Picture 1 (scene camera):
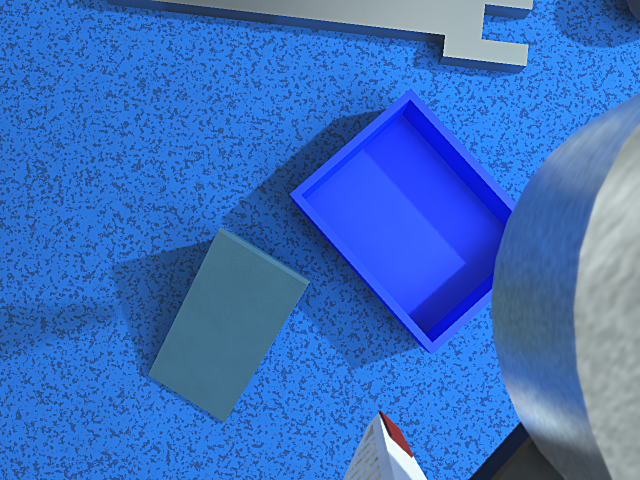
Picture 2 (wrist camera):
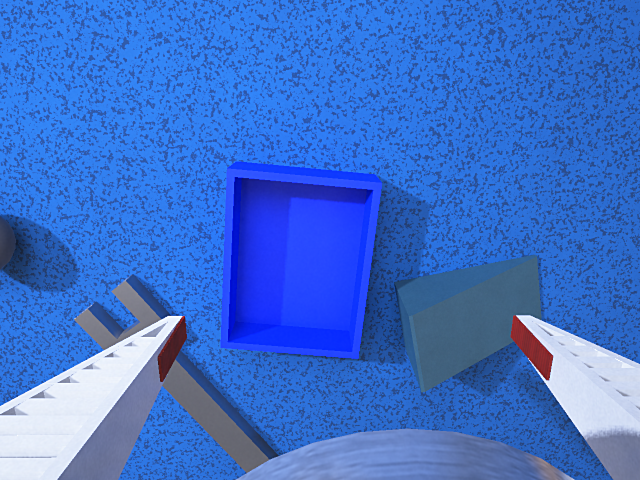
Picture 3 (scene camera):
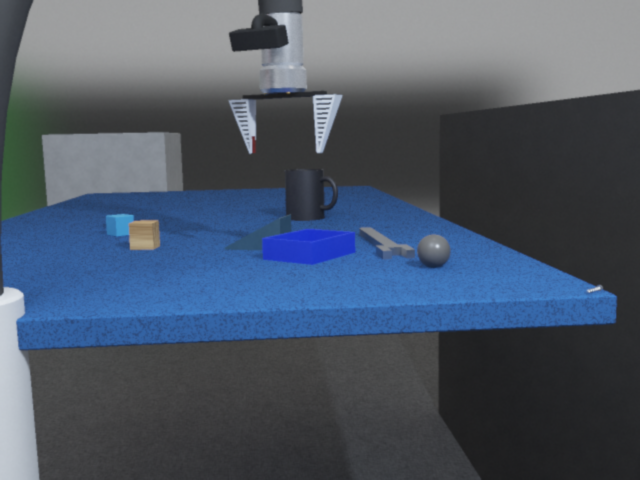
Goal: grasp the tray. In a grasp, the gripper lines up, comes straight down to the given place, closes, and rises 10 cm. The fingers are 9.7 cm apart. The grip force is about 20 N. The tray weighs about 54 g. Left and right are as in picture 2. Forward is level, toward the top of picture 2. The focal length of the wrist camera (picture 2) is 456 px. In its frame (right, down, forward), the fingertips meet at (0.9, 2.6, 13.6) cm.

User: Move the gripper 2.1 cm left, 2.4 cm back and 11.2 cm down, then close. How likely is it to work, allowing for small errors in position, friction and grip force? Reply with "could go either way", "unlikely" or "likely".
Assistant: could go either way

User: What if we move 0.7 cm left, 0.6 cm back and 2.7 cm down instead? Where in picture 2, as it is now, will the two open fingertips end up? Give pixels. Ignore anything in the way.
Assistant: (189, 307) and (460, 306)

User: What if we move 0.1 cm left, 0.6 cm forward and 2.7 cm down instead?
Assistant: (202, 274) and (479, 274)
